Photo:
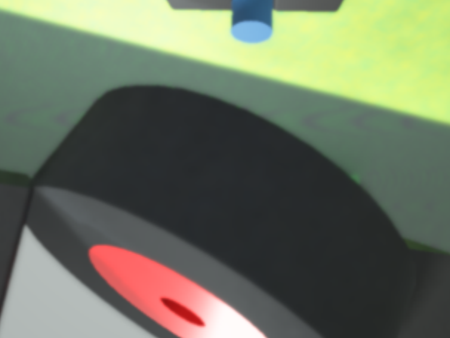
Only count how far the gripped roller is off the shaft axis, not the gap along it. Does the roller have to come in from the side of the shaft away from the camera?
Yes
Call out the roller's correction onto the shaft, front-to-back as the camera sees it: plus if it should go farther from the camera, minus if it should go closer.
-6.1 mm
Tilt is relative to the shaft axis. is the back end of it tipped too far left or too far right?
left
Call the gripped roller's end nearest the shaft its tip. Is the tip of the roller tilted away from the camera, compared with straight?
Yes
